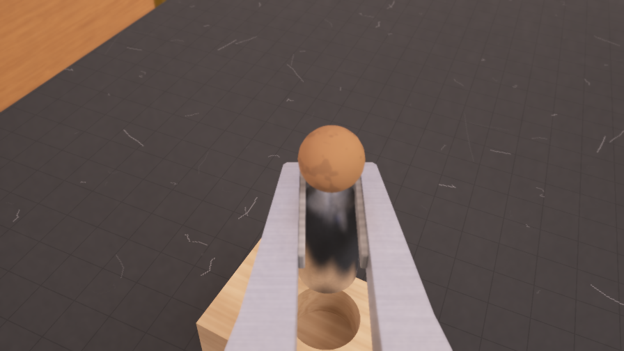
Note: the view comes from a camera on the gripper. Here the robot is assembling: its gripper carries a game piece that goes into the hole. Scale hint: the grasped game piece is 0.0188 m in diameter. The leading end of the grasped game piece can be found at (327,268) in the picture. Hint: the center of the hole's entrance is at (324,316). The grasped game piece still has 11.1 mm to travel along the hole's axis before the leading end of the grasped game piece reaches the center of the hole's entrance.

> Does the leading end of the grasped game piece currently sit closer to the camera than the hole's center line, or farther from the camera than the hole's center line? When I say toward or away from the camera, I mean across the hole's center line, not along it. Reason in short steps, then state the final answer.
Lower end at (327,268), hole at (324,316)
Gap along the axis ≈ 11.1 mm
Pushed straight in, it lands at (325,288)
Its miss has a component of 27.6 px farther from the camera
Scale that way ≈ 2.7 px/mm
Offset = 27.6 / 2.7 = 10.2 mm
Answer: Farther
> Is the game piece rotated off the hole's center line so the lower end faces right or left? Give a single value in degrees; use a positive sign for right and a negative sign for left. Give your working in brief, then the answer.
Lower end at (327,268)
50 mm back along its center line: (331,149)
If it were straight, that would be at (340,149)
The difference has a component of 8.9 px left
At about 4.06 px/mm, that's 8.9 / 4.06 = 2.2 mm
Its back end leans asin(2.2 / 50) = 3° that way, so its lower end points right
Answer: 3
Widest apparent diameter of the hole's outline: 71 px
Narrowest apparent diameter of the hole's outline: 63 px
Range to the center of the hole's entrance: 16.4 cm
